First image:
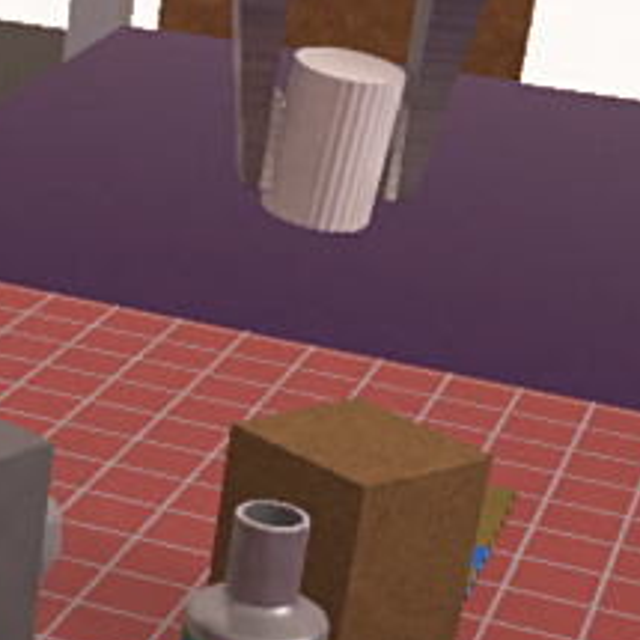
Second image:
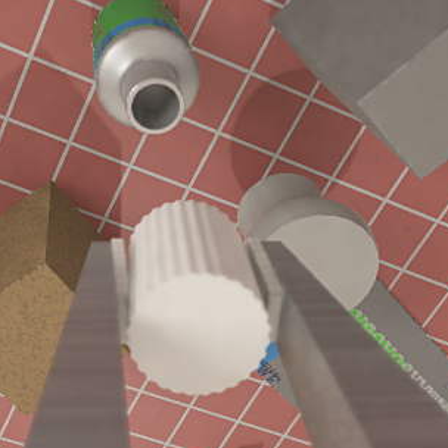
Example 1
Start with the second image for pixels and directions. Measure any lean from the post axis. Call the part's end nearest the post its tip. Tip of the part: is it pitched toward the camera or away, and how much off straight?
Away, 6°
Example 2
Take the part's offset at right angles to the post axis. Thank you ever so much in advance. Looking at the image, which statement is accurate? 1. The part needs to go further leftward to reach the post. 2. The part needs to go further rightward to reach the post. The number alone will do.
2
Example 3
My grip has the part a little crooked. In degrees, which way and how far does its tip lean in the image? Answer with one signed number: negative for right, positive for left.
-2°
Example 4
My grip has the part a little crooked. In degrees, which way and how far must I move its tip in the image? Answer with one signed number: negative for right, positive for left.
2°
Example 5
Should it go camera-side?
Yes.
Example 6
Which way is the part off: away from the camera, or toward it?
away
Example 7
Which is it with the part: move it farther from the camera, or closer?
Move it closer to the camera, 7.3 mm.
